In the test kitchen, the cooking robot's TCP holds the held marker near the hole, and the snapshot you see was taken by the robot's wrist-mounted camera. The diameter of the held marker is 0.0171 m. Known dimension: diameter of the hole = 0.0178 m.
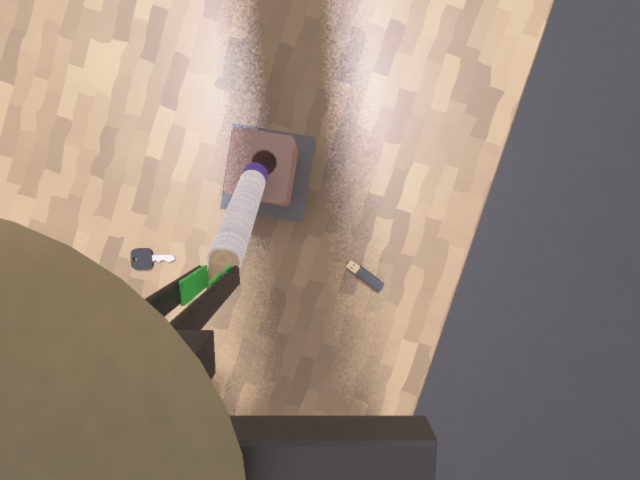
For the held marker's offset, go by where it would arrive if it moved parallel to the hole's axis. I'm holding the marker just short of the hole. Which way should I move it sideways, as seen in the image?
Right.
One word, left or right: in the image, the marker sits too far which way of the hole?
left
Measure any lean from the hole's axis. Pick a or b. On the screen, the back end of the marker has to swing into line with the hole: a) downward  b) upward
b
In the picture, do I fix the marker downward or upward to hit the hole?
Fix it upward in the picture.
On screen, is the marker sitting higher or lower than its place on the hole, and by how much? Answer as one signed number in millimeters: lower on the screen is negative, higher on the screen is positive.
-8.7 mm
